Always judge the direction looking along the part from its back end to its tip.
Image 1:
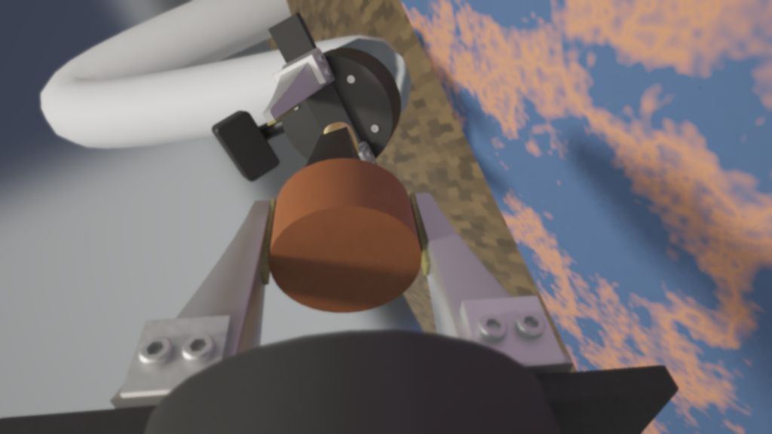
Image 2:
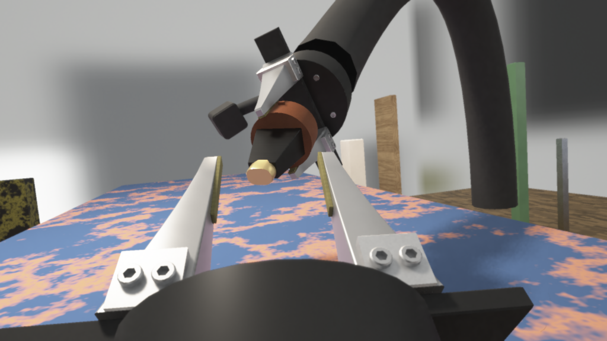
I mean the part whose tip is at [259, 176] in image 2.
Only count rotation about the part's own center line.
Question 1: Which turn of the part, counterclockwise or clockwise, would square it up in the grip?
clockwise
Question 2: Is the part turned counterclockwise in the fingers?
yes
